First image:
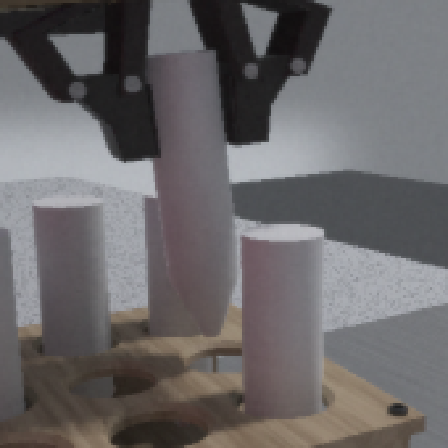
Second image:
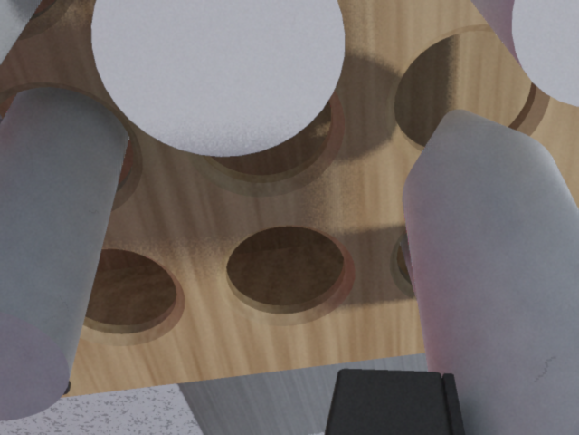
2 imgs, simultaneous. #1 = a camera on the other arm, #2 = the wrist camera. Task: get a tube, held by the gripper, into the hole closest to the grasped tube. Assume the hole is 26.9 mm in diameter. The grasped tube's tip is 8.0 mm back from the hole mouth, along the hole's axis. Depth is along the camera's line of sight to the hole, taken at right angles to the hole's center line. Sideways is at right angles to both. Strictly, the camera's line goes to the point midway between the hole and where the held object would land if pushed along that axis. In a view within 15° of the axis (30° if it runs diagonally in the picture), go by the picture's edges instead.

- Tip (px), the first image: [212, 334]
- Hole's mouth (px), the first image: [225, 356]
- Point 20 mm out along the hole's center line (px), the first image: [224, 298]
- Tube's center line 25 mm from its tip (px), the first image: [202, 261]
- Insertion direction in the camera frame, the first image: [-0.01, 0.97, 0.26]
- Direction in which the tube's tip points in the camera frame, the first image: [0.09, 0.95, 0.30]
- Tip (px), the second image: [457, 123]
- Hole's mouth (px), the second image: [468, 104]
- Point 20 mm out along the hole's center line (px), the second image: [501, 164]
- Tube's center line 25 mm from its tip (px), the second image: [484, 211]
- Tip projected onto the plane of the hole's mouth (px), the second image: [446, 101]
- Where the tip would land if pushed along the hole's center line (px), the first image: [212, 357]
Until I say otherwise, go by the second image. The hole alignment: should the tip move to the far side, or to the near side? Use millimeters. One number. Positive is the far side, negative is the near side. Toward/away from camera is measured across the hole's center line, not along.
2.8
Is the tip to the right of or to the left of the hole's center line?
Left
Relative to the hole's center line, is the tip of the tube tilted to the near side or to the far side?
Far side
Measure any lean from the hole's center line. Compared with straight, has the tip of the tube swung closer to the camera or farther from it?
farther
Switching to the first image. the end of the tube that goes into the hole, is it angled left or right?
right
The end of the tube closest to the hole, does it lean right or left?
It leans right.
